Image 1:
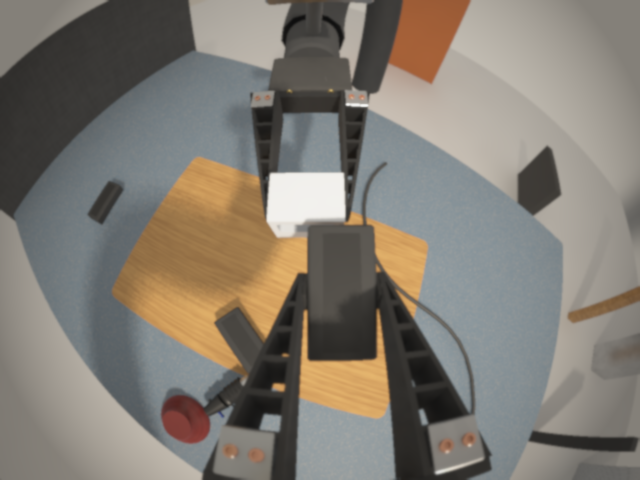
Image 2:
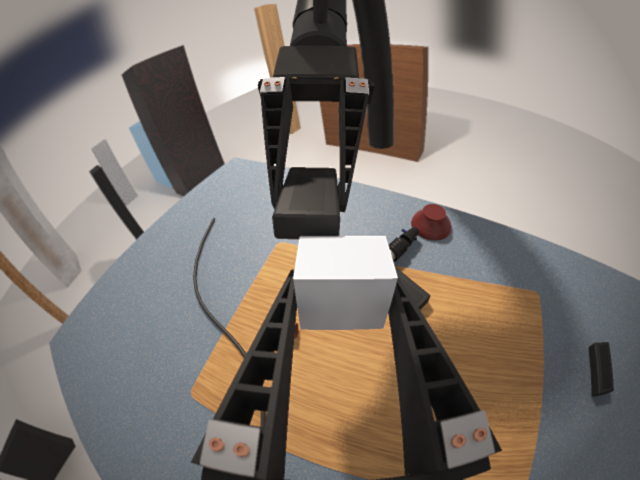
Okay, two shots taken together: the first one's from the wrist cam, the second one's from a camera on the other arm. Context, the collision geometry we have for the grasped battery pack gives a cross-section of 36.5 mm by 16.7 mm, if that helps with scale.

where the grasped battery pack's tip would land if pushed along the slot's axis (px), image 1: (340, 220)
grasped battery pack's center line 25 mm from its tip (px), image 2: (308, 206)
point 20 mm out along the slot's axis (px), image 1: (306, 260)
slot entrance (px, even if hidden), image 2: (341, 257)
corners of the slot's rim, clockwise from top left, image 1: (275, 224), (337, 224), (335, 232), (280, 232)

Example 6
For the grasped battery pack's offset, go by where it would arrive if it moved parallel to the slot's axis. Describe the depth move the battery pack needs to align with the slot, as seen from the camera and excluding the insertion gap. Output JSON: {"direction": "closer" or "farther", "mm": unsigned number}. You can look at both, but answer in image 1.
{"direction": "farther", "mm": 16.4}

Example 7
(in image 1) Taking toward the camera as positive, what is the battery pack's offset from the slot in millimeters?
16.4 mm
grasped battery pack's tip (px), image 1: (340, 228)
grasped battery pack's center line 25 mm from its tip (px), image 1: (341, 272)
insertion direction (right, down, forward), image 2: [-0.02, 0.57, -0.82]
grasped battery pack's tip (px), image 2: (305, 228)
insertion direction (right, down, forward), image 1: [0.00, -0.97, 0.26]
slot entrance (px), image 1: (307, 228)
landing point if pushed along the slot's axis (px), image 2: (305, 233)
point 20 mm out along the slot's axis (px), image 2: (340, 236)
